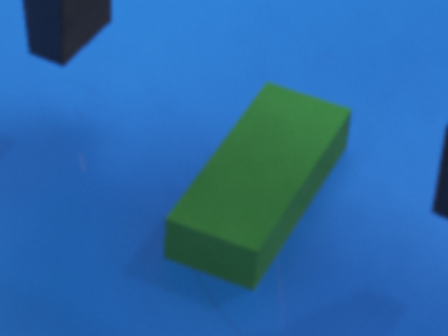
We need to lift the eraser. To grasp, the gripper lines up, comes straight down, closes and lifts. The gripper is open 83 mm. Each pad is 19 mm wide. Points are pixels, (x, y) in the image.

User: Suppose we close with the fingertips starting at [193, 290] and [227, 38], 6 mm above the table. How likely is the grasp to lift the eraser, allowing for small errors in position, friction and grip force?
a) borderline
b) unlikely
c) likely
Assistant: a
